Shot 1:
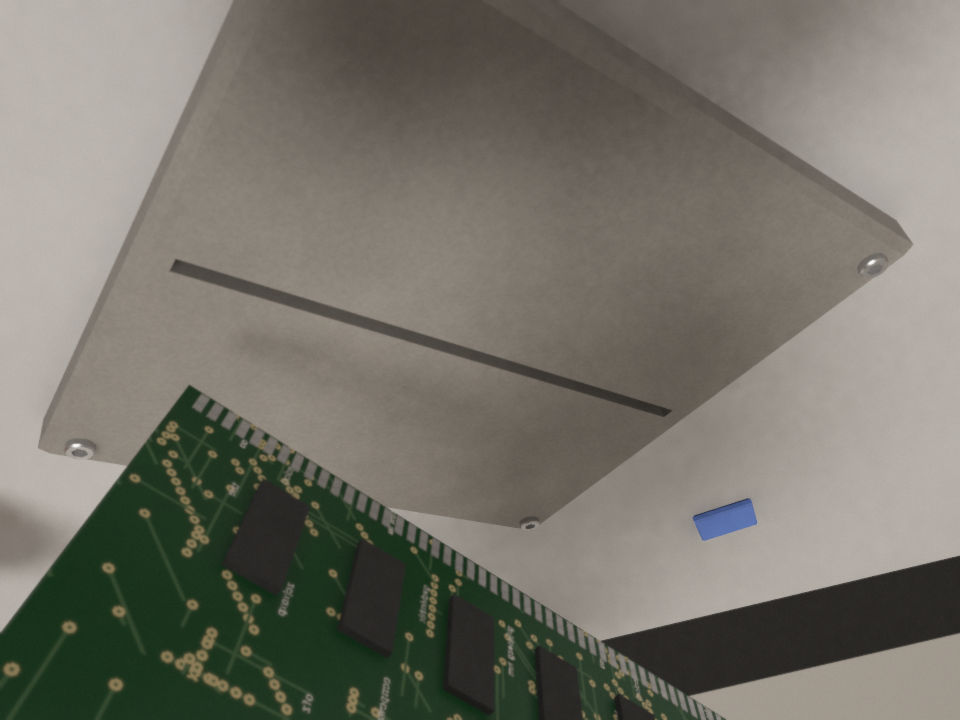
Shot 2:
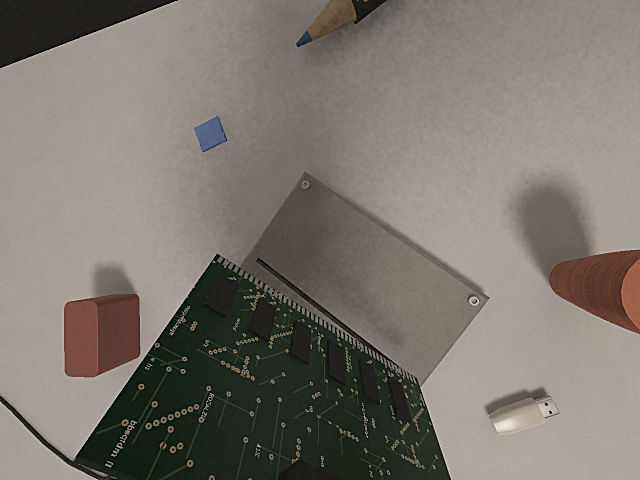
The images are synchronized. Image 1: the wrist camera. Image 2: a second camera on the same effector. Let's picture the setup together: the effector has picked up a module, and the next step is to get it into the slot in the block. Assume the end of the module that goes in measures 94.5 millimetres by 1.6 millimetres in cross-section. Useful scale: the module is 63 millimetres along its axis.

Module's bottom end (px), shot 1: [483, 572]
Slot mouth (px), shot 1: [470, 354]
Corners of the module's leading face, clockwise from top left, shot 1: [206, 394], [714, 711], [707, 717], [200, 403]
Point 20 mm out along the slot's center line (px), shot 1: [492, 459]
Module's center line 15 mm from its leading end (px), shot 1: [482, 653]
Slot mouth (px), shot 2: [330, 316]
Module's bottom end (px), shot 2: [326, 323]
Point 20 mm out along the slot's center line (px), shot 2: [323, 326]
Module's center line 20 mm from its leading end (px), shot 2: [326, 366]
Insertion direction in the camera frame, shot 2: [0.19, 0.04, 0.98]
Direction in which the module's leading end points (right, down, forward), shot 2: [0.01, -0.43, 0.90]
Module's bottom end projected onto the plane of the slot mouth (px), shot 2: [338, 306]
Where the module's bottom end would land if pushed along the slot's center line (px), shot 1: [447, 375]

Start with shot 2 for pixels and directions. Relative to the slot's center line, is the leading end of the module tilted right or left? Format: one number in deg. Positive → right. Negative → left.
-9

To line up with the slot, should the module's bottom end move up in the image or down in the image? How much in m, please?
0.0049 m down

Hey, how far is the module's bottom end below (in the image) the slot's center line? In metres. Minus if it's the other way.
-0.0049

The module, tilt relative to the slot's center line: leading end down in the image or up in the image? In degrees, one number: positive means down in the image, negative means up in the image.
-27

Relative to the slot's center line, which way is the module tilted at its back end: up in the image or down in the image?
Down

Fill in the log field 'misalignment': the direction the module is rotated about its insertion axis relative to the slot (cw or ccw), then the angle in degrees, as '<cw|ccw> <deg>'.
cw 5

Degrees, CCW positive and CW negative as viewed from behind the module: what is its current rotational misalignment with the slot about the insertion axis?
-5°

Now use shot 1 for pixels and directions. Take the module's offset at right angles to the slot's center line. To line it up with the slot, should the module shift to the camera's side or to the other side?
the camera's side

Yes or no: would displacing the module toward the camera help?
Yes

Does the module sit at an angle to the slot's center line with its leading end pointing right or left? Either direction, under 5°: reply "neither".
Right
